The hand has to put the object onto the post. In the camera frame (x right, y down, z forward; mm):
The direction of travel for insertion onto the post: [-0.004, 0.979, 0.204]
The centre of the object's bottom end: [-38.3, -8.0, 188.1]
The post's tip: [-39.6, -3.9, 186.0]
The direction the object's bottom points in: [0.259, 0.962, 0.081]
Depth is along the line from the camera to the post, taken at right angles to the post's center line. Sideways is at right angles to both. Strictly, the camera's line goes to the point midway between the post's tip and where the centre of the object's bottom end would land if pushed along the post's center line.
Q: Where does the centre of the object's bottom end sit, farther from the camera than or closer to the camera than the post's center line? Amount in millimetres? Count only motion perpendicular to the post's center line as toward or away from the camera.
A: farther, 2.6 mm
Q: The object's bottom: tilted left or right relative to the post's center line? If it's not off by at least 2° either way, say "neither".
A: right
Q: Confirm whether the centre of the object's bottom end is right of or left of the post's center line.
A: right
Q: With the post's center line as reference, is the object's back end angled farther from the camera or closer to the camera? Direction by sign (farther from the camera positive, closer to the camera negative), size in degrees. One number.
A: 10
